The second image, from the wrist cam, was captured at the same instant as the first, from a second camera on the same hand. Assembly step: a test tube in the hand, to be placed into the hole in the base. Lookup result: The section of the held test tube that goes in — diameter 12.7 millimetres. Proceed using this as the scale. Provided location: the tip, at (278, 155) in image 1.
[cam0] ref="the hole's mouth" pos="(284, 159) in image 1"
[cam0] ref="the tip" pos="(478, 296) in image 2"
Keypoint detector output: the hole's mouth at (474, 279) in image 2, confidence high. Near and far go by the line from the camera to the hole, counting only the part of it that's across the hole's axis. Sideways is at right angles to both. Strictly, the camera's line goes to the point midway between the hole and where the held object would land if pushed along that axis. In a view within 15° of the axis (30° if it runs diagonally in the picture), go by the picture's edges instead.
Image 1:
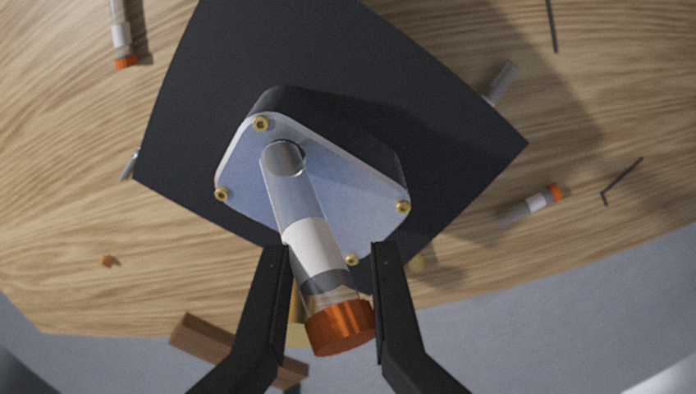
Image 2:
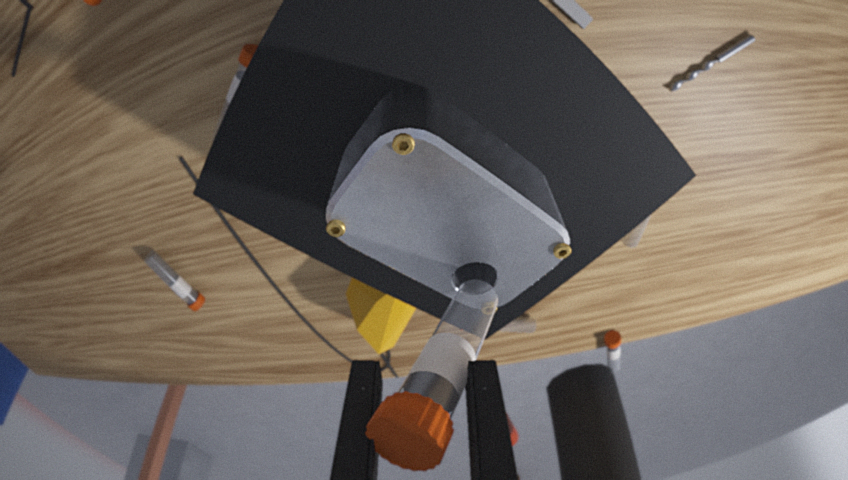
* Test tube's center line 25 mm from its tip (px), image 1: (300, 218)
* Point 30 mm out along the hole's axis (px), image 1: (268, 215)
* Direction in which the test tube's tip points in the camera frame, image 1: [-0.36, -0.74, 0.56]
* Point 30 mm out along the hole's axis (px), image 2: (484, 363)
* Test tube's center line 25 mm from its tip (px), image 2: (455, 343)
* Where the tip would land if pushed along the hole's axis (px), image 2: (476, 287)
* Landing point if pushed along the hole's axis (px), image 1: (280, 149)
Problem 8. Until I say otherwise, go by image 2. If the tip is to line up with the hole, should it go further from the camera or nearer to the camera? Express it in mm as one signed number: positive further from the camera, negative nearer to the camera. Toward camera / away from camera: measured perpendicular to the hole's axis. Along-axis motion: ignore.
-3.7
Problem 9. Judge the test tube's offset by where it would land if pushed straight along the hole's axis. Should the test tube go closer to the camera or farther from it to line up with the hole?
Closer
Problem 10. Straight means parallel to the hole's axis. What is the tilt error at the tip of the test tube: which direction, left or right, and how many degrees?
Right, 16°
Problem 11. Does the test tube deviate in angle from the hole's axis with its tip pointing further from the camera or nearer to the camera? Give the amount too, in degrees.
22° further
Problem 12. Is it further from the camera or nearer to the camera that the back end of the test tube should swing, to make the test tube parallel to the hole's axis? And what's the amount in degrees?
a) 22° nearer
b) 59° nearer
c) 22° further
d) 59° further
c
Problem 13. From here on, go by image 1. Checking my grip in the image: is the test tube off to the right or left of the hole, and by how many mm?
Left, 2.3 mm
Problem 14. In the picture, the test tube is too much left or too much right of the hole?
Too much left
